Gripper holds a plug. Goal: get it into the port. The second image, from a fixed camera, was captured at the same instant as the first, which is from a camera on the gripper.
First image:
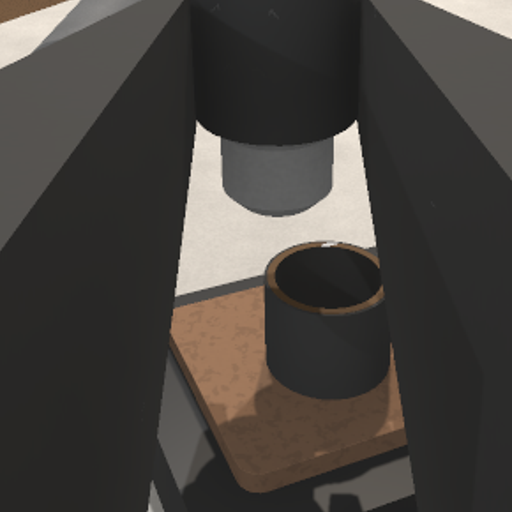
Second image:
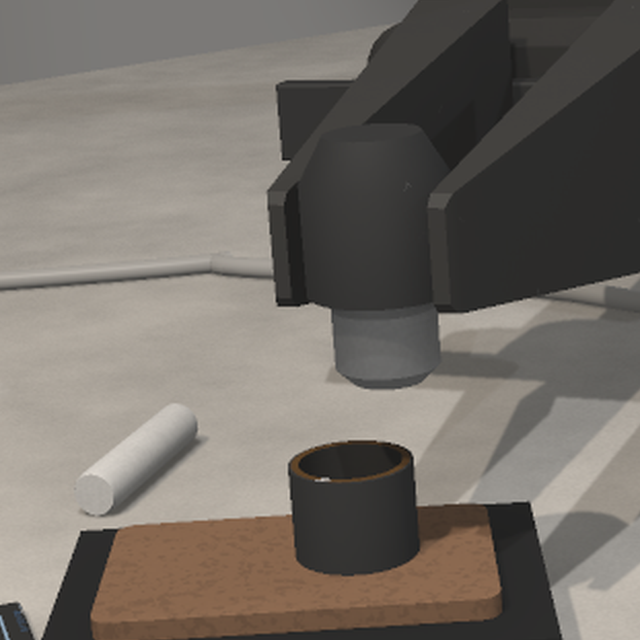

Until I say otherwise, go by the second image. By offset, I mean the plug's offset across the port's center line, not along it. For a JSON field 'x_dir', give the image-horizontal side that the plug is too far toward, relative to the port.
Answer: right

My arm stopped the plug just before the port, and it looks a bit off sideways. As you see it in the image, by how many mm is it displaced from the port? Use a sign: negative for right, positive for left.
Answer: -6.9 mm

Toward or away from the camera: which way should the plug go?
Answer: Away from the camera

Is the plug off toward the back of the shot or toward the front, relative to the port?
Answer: Toward the front

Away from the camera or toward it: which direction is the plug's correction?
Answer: Away from the camera.
